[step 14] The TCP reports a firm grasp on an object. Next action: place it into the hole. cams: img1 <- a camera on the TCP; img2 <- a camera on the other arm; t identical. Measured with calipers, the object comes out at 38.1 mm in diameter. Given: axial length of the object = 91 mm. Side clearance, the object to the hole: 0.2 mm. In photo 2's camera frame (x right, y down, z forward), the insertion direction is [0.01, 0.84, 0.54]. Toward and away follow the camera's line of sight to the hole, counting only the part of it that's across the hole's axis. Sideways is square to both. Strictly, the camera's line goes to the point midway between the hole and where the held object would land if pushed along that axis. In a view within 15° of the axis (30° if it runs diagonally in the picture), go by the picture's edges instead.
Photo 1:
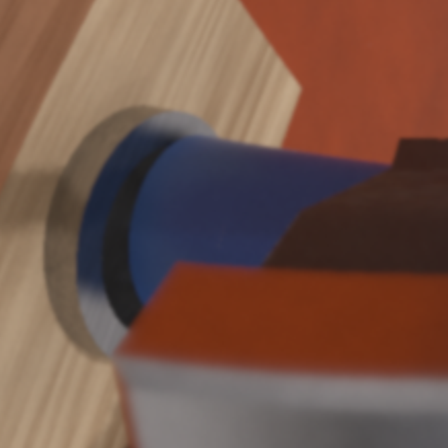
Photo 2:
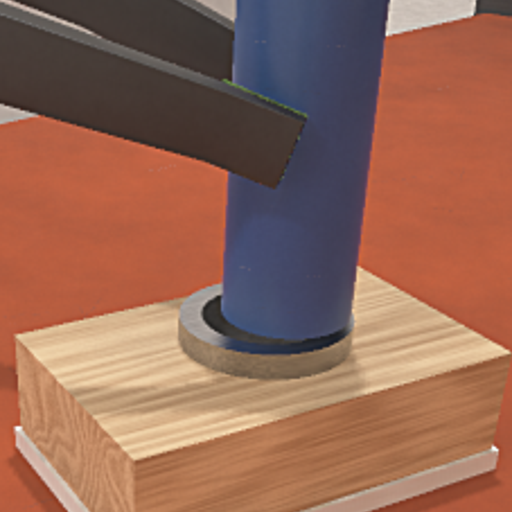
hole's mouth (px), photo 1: (166, 242)
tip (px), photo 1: (190, 229)
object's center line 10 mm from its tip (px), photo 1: (233, 239)
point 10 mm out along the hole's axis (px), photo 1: (209, 253)
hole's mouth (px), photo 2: (266, 314)
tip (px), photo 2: (285, 310)
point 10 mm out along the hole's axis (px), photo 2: (268, 283)
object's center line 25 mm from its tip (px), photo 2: (292, 229)
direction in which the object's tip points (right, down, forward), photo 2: [0.01, 0.84, 0.54]
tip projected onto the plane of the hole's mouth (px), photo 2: (285, 315)
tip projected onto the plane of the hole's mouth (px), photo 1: (182, 227)
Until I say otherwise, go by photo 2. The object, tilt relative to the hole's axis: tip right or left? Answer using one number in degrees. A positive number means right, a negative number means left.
0
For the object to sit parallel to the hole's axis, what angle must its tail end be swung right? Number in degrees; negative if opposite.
0
